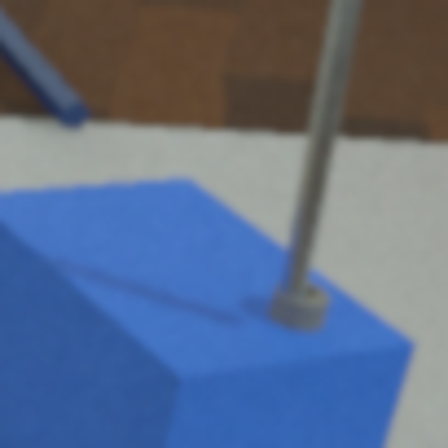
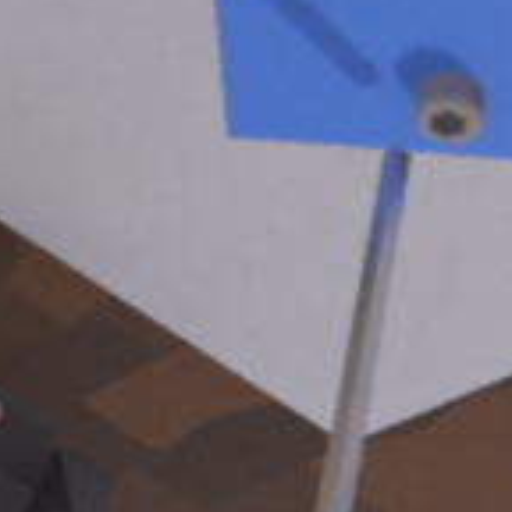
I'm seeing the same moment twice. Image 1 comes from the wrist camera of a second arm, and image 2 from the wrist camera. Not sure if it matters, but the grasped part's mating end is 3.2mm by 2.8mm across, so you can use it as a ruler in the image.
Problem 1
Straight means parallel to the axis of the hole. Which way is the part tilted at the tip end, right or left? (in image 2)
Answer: Right
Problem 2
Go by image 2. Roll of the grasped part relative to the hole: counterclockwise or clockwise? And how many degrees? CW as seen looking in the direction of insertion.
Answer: Unclear from this view: probably between 11° clockwise and 27° counterclockwise. A closer look or another angle would help.
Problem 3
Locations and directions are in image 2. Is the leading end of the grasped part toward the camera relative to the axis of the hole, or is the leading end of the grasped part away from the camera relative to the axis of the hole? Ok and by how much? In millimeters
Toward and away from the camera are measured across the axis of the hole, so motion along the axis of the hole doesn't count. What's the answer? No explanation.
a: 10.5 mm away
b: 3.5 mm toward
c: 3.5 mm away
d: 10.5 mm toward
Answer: c
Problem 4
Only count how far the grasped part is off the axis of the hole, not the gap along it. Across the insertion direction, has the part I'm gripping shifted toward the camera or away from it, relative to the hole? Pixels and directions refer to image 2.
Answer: It has shifted away from the camera.
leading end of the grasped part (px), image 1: x=292, y=292
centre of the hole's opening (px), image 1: x=303, y=290
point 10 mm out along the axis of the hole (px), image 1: x=323, y=211
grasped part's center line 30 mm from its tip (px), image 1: x=341, y=35
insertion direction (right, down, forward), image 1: [-0.17, 0.82, 0.55]
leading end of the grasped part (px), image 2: x=397, y=156
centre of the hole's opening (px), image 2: x=448, y=124
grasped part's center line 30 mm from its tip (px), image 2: x=351, y=412
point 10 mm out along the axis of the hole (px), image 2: x=442, y=203
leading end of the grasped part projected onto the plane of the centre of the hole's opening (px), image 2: x=399, y=143
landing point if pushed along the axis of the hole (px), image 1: x=289, y=306
